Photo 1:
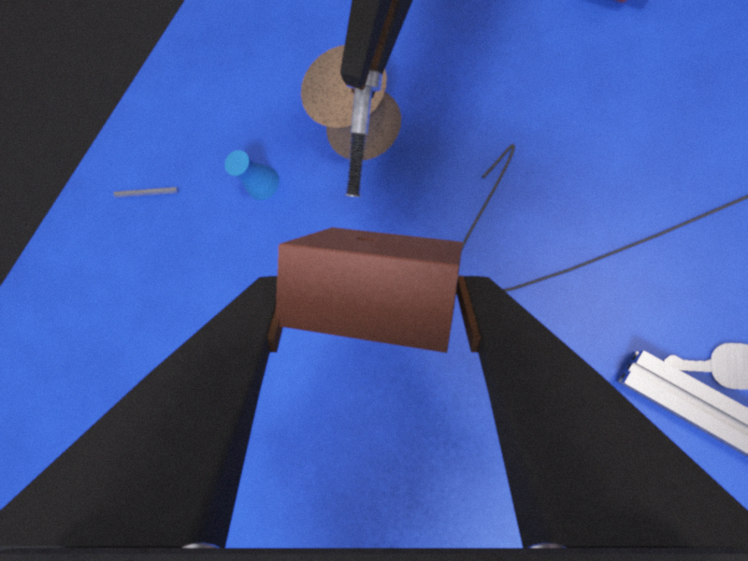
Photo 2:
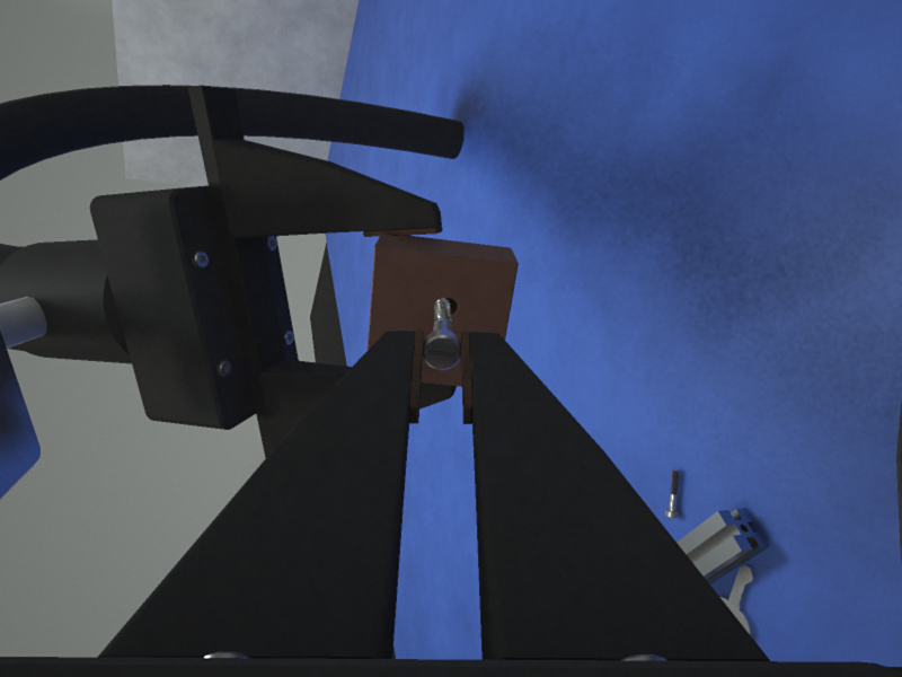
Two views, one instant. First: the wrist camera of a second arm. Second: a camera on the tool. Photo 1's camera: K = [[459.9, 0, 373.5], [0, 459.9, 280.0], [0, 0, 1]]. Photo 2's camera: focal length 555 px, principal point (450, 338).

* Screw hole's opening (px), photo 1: (366, 239)
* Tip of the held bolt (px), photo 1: (352, 196)
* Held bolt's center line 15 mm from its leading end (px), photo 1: (359, 128)
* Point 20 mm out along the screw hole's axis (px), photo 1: (373, 152)
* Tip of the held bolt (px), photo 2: (442, 305)
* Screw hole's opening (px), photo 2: (448, 307)
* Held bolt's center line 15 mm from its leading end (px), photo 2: (442, 329)
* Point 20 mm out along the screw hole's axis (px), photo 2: (448, 336)
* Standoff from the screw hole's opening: 9.9 mm
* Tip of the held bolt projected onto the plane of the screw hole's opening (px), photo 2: (443, 293)
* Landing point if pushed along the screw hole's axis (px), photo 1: (349, 238)
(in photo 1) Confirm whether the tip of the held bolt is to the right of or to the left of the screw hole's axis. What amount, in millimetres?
Left, 4.0 mm
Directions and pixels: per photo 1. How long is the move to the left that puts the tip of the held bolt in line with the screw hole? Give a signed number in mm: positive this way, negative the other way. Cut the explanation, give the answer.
-4.0
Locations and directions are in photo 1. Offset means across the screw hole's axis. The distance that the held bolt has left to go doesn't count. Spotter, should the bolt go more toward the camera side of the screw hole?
No
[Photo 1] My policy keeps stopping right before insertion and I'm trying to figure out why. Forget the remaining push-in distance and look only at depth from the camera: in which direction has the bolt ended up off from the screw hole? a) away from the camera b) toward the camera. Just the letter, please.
b
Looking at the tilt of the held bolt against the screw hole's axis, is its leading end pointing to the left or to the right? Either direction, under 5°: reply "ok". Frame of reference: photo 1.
ok
